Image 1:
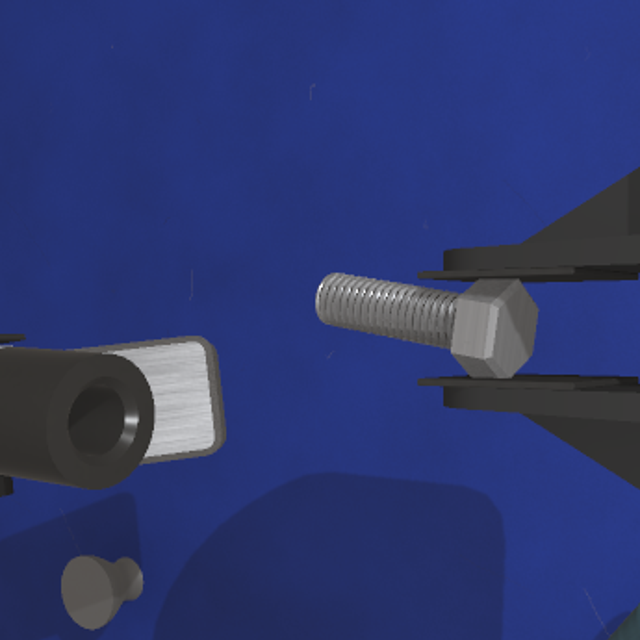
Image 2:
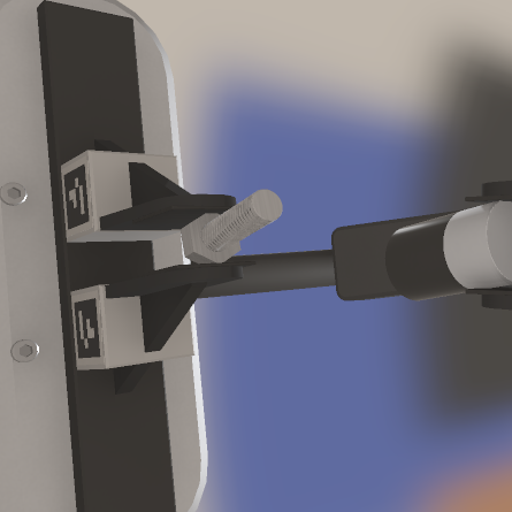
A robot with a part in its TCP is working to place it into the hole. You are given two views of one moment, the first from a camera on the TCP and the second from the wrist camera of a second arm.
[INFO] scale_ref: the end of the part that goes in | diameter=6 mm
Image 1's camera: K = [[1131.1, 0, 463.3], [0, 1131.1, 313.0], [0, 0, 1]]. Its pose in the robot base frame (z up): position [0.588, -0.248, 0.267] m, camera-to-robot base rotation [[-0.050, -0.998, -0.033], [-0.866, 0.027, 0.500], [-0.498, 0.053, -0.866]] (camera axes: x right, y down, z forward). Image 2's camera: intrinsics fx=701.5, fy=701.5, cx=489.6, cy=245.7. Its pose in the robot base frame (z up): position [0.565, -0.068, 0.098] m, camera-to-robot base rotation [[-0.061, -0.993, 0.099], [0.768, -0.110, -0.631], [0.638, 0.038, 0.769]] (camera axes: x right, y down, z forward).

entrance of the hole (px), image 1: (103, 421)
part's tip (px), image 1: (331, 298)
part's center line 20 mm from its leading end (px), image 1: (485, 326)
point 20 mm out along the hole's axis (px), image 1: (253, 439)
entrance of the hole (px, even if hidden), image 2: (414, 263)
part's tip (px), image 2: (268, 204)
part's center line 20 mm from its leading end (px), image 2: (213, 238)
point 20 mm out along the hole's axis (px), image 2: (347, 278)
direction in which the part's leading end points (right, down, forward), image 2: [0.72, -0.28, -0.64]
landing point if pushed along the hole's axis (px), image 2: (307, 189)
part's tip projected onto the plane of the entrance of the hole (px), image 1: (250, 296)

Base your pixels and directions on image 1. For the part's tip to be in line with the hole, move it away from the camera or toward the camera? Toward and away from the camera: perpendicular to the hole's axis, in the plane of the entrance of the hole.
toward

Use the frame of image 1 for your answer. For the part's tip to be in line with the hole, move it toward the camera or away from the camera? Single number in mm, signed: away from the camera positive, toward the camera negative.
-20.0

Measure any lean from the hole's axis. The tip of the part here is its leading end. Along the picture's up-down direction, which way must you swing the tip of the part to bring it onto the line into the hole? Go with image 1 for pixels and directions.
Downward

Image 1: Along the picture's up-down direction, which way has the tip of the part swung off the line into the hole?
Upward

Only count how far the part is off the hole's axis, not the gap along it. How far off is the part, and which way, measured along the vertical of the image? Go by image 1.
14.5 mm toward the top

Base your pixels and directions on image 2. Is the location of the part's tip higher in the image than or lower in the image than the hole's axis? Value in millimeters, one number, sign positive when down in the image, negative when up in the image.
-17.2

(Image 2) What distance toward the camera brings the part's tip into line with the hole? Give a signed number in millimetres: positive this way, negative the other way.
-17.7
